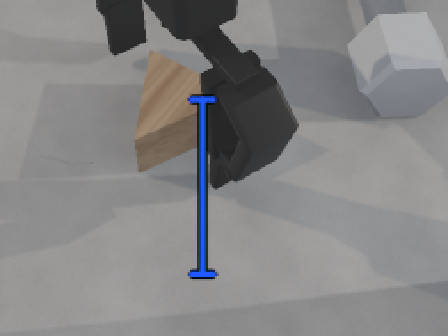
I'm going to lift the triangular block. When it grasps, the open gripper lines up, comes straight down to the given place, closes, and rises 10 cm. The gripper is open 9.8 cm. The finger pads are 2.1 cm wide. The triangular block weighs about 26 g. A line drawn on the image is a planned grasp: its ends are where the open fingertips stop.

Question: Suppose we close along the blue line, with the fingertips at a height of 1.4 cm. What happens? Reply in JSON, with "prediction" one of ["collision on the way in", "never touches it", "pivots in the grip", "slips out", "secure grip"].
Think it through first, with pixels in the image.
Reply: Open fingertips: (202, 99) and (202, 274)
Way in: a finger hits the triangular block at (182, 73).
Answer: {"prediction": "collision on the way in"}
